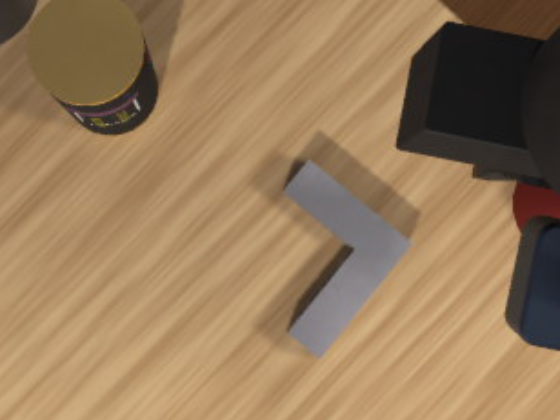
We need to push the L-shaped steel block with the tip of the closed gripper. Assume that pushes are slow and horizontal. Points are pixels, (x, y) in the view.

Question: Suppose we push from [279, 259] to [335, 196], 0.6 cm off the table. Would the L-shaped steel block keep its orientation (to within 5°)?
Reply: No
